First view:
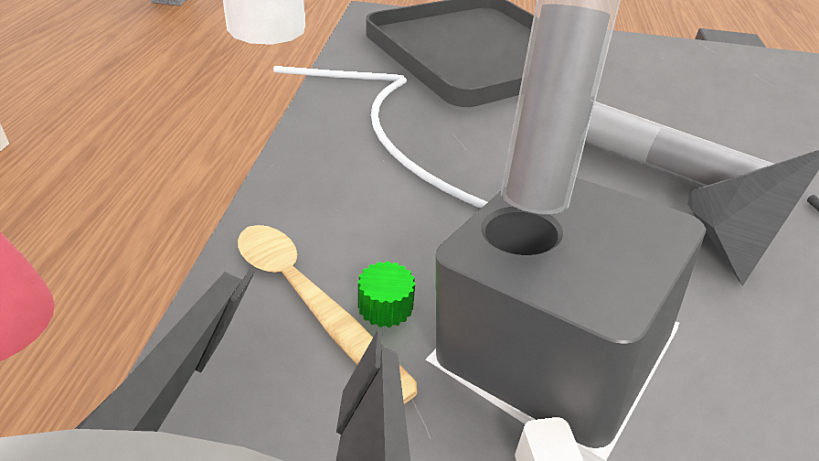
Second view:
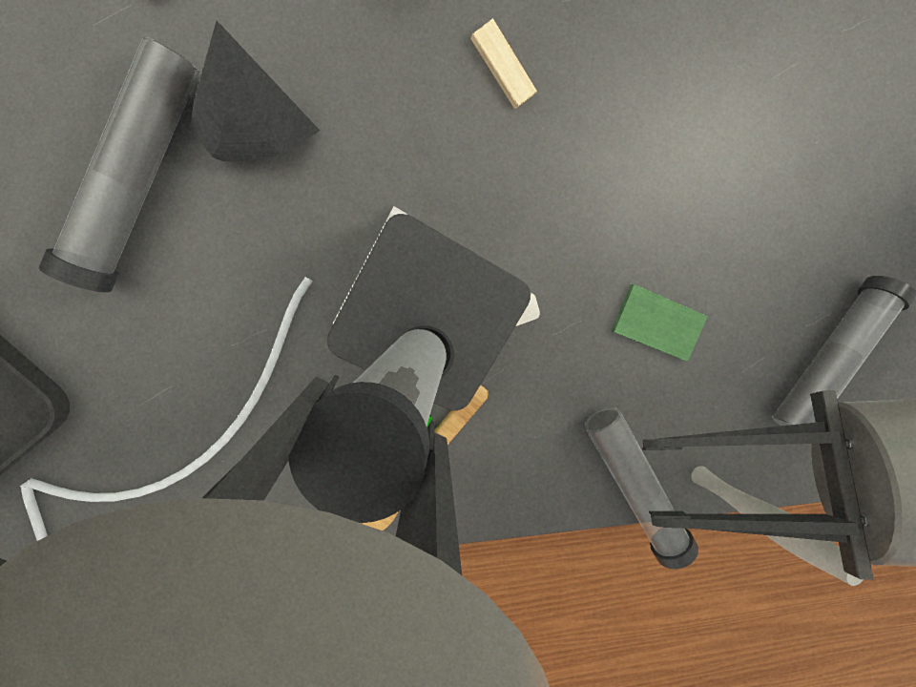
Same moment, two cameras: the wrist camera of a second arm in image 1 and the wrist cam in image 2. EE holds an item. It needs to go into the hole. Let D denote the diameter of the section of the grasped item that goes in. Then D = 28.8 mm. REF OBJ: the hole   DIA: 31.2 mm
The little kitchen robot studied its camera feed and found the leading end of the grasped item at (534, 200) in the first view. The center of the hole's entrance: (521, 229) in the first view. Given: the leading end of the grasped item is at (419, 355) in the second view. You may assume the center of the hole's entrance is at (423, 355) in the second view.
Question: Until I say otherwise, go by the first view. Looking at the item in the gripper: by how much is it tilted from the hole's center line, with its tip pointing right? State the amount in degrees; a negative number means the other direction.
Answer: -5

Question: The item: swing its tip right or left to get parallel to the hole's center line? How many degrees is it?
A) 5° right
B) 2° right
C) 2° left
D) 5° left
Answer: A

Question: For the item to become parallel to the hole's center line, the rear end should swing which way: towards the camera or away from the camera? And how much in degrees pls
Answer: 10° towards

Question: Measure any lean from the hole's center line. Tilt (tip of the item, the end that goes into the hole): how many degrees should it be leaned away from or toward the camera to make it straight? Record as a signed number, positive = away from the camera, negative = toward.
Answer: 10°

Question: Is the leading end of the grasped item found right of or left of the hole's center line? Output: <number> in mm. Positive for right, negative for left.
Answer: 3.9

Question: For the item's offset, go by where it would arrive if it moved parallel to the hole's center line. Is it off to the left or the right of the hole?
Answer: right

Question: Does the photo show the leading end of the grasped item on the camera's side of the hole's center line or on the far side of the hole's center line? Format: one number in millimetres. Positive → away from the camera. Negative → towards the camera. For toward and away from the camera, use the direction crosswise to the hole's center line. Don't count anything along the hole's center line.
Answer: 3.4

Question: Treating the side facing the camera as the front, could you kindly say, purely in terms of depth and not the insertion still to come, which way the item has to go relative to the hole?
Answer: Toward the front

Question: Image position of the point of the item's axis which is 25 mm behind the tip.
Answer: (546, 144)

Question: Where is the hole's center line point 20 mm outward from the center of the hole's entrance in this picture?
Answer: (525, 190)

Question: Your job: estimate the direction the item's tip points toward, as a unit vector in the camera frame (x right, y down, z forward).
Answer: [-0.10, 0.88, 0.47]

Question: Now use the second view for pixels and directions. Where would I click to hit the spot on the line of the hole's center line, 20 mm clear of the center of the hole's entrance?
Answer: (426, 366)

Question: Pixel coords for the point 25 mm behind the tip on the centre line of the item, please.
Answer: (413, 365)

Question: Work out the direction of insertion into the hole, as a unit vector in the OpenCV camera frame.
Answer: [-0.13, -0.26, 0.96]

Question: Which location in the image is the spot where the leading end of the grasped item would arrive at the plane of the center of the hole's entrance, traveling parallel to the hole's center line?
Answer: (418, 348)

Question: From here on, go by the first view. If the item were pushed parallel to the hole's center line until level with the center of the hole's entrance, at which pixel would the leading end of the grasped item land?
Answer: (531, 225)

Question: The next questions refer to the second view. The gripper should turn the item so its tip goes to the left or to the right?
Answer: So the tip goes to the left.

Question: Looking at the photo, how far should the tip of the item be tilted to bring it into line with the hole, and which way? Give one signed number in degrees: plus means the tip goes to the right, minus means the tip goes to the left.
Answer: -8°
